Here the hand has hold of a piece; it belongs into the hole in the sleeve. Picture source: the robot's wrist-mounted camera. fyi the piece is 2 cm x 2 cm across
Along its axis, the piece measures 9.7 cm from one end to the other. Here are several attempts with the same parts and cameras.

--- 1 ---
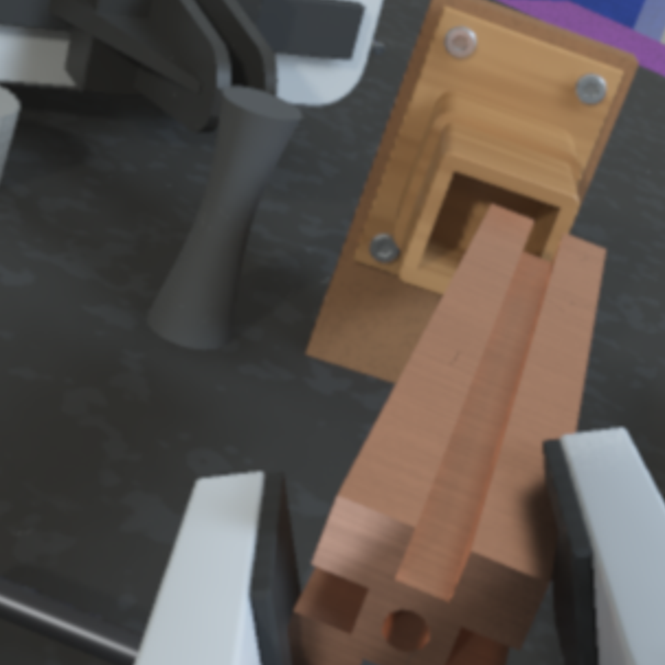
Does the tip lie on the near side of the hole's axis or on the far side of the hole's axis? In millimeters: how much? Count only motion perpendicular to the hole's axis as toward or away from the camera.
near side, 1 mm
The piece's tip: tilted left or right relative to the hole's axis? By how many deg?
right, 9 deg
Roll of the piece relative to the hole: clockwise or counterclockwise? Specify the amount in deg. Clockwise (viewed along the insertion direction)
0 deg
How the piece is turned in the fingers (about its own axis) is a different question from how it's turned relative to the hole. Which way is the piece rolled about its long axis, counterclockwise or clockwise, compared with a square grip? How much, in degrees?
clockwise, 25 deg

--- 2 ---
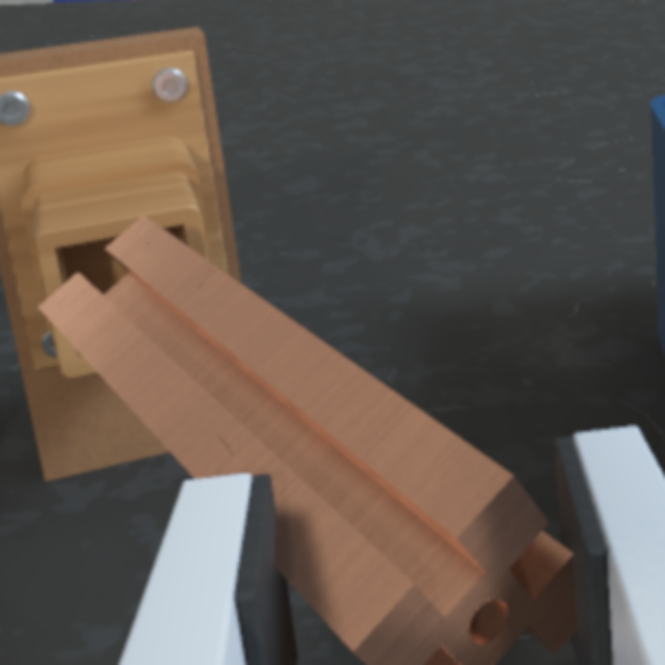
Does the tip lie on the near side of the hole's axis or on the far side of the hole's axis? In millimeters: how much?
near side, 5 mm
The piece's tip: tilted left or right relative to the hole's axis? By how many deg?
left, 15 deg
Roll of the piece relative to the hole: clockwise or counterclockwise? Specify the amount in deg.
counterclockwise, 29 deg
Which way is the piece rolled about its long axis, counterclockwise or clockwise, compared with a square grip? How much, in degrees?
counterclockwise, 29 deg

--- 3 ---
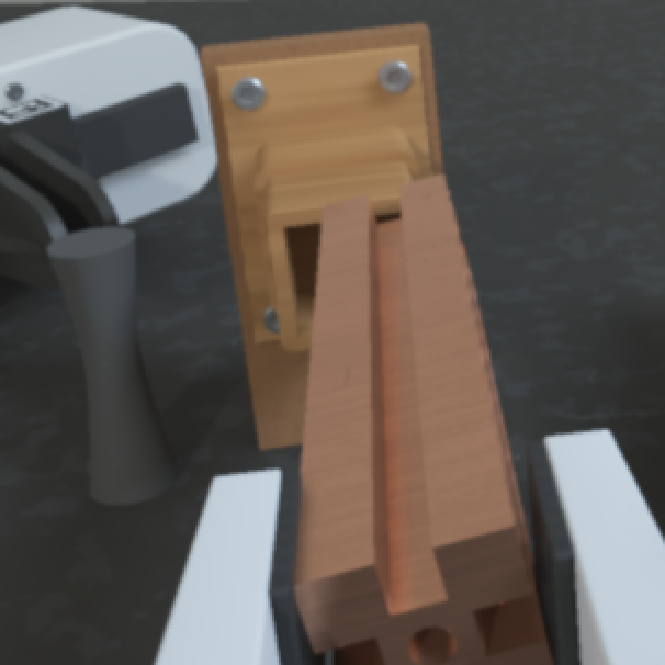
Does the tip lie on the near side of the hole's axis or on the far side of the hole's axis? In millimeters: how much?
near side, 8 mm
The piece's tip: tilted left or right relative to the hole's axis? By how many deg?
right, 4 deg
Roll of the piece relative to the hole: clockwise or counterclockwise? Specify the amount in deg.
counterclockwise, 9 deg
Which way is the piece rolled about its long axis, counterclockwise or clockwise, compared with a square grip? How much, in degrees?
counterclockwise, 9 deg

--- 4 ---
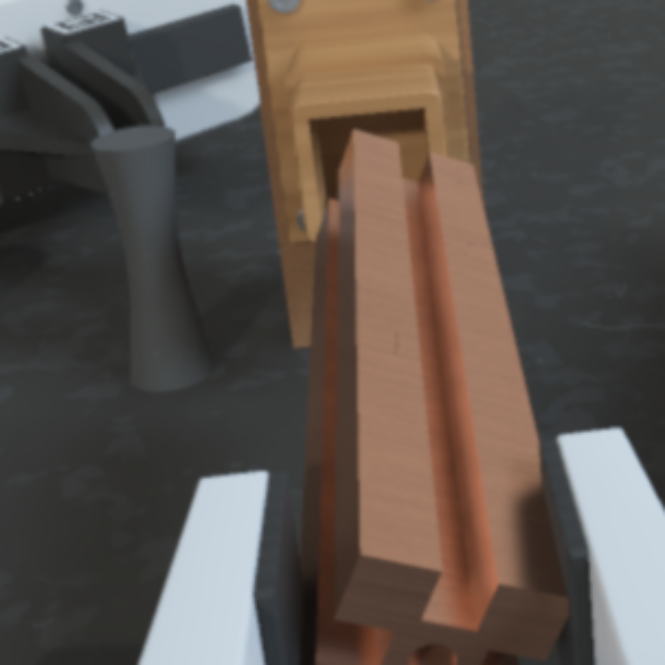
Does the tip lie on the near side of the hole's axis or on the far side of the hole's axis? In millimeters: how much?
near side, 2 mm
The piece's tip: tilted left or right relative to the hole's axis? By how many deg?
0 deg
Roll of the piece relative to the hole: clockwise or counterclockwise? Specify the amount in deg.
clockwise, 24 deg
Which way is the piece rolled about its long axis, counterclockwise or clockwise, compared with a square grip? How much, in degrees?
clockwise, 24 deg

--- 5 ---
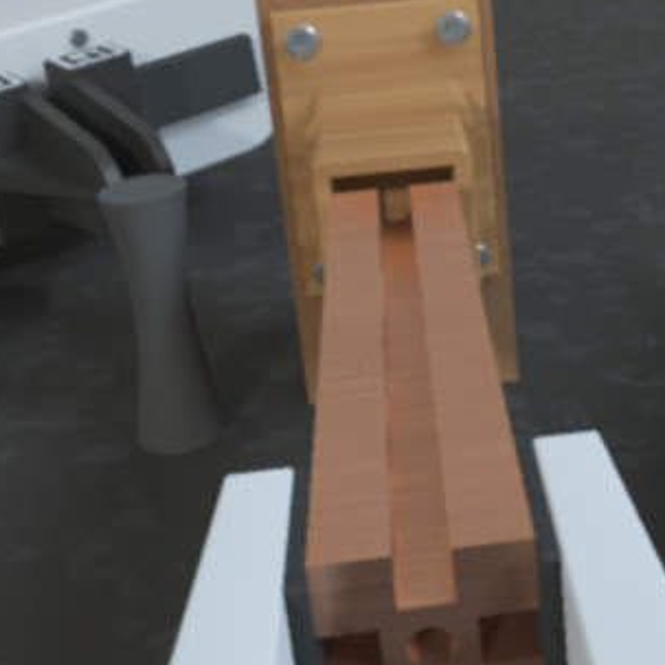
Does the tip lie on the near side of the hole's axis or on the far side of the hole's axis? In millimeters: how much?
0 mm
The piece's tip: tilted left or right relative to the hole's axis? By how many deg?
0 deg
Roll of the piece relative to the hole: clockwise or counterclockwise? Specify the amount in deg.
0 deg
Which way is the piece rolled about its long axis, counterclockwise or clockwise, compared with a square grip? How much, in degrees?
0 deg

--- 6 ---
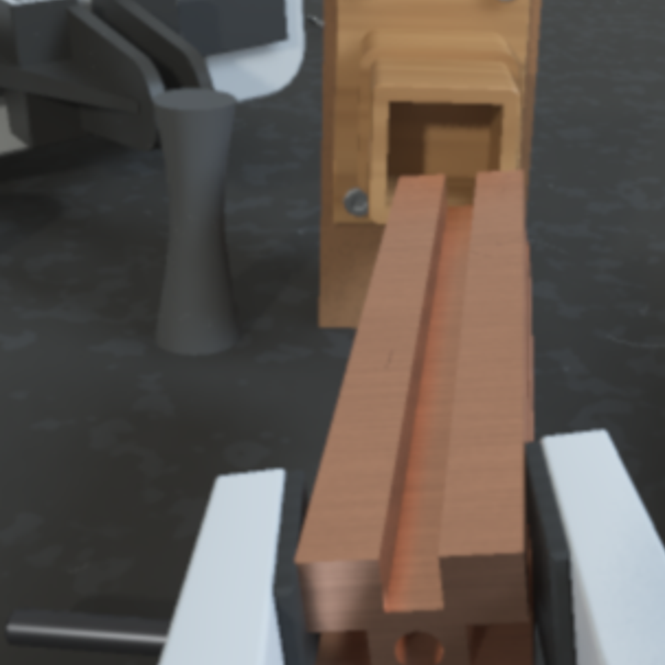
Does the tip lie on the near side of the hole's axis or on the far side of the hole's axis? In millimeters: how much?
far side, 5 mm
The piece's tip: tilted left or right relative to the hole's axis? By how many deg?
right, 7 deg
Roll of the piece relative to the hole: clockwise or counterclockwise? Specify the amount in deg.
counterclockwise, 7 deg
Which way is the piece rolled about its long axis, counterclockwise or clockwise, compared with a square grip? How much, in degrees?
0 deg

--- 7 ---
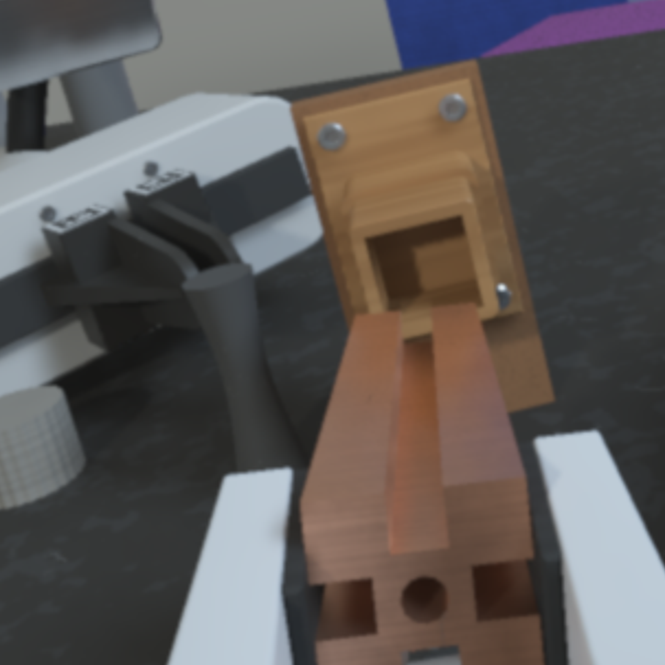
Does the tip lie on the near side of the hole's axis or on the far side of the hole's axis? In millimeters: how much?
0 mm
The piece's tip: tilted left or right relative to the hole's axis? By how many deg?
right, 1 deg
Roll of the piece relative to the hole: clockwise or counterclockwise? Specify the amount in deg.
clockwise, 8 deg
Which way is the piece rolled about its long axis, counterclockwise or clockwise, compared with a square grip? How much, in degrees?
0 deg

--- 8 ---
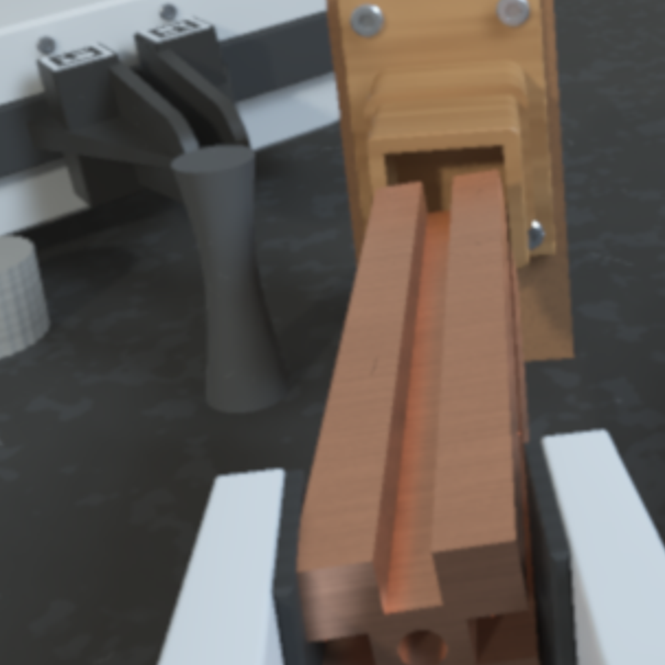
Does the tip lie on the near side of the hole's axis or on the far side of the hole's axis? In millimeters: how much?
0 mm
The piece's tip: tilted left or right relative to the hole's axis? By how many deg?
0 deg
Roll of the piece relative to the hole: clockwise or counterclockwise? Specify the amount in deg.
counterclockwise, 5 deg
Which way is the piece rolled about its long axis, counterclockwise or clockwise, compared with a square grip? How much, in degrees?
counterclockwise, 5 deg
